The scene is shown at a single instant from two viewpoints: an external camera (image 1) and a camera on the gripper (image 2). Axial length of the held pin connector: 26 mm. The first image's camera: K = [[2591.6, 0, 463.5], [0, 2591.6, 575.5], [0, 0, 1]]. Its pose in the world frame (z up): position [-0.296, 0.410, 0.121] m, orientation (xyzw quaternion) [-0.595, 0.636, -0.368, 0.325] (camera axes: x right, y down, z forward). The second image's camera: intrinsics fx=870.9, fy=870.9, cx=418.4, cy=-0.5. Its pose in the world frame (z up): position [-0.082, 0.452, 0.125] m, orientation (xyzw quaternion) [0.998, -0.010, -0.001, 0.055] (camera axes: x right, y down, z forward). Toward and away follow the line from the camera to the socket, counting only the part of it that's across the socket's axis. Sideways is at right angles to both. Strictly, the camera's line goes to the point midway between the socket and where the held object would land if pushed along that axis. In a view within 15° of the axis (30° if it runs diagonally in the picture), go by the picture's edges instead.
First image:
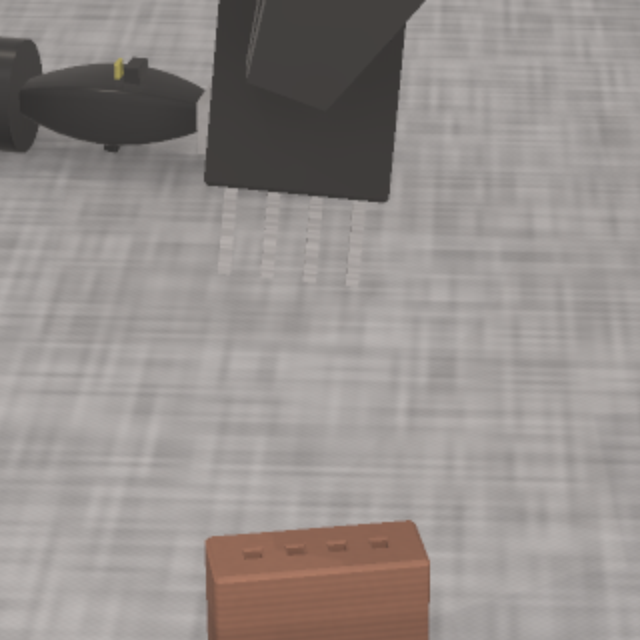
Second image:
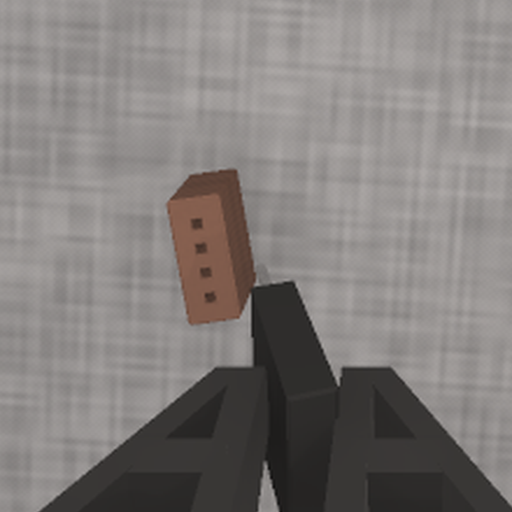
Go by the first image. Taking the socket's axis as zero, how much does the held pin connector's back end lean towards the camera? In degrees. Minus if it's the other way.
-20
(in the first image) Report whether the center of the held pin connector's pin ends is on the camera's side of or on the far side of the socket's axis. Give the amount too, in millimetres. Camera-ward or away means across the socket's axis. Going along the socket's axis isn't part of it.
11 mm to the far side
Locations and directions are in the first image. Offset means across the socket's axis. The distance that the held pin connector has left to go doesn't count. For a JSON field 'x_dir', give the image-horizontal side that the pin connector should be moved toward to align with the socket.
right
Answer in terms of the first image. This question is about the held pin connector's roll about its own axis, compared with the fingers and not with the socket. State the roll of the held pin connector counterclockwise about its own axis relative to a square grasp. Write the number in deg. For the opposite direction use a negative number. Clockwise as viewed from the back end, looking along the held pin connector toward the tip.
-1
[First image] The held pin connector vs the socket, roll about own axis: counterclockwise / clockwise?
Clockwise
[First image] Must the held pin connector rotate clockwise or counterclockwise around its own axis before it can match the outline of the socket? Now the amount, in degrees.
8° counterclockwise
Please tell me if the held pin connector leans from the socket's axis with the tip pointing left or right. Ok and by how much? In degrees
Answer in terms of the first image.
6° left
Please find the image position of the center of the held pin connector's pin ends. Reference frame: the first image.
(287, 279)
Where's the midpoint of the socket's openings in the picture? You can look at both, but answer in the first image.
(317, 547)
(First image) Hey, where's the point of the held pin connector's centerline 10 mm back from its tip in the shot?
(298, 157)
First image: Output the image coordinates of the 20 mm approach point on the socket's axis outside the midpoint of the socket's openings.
(316, 328)
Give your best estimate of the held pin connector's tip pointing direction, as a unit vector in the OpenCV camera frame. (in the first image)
[-0.10, 0.98, 0.19]
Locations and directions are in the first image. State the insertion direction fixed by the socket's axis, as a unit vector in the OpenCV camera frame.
[-0.03, 0.85, 0.52]
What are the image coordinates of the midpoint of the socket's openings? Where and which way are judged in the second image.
(203, 261)
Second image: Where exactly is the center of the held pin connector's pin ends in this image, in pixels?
(261, 311)
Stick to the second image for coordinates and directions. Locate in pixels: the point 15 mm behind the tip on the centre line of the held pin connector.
(288, 392)
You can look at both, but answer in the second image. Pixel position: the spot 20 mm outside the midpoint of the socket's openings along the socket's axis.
(159, 334)
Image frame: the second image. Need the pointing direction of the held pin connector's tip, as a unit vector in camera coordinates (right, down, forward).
[-0.34, -0.20, 0.92]
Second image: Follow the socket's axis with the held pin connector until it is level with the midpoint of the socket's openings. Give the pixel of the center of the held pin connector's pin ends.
(286, 245)
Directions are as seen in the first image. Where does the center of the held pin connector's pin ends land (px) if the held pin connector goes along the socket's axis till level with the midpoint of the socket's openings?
(290, 480)
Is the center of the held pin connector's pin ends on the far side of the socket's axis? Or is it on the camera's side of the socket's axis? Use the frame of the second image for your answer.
Camera's side
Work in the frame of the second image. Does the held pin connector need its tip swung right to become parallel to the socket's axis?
Yes
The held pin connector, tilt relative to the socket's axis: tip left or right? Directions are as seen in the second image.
Left
